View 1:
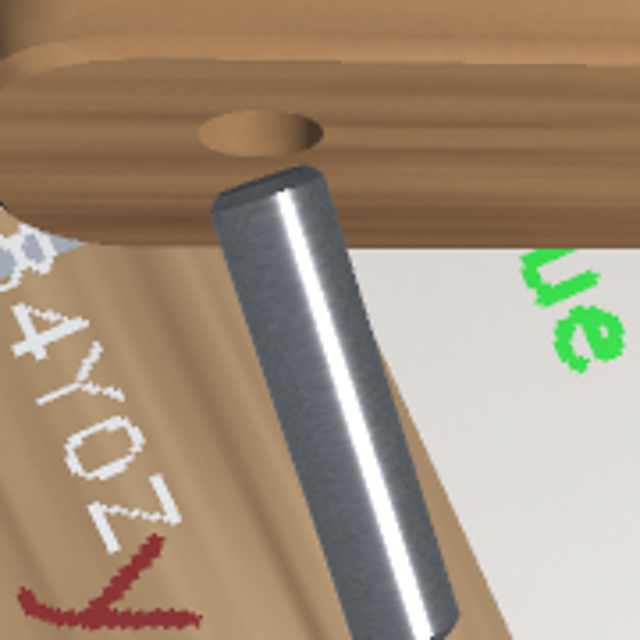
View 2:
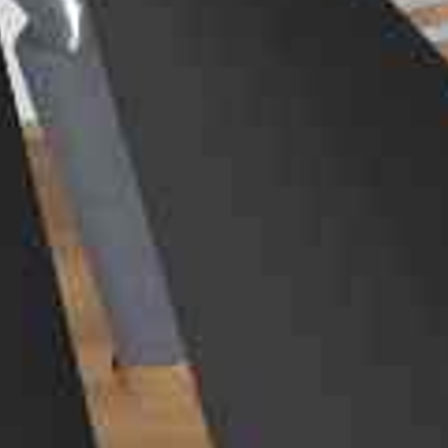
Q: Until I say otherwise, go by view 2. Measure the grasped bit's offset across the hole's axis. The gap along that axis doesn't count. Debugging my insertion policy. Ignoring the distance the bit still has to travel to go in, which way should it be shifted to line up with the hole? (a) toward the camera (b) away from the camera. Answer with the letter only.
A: a
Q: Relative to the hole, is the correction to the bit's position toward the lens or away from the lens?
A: Toward the lens
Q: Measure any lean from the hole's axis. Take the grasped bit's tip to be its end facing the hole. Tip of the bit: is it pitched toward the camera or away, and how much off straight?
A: Toward, 16.4°
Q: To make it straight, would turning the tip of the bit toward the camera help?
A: No
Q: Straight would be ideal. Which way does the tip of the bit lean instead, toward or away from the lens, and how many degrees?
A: Toward the lens, 16.4°
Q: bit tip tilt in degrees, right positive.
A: 23.1
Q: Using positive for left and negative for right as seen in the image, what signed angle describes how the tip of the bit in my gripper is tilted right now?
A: -23.1°
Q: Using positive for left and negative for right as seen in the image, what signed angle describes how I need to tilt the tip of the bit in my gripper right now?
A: 23.1°
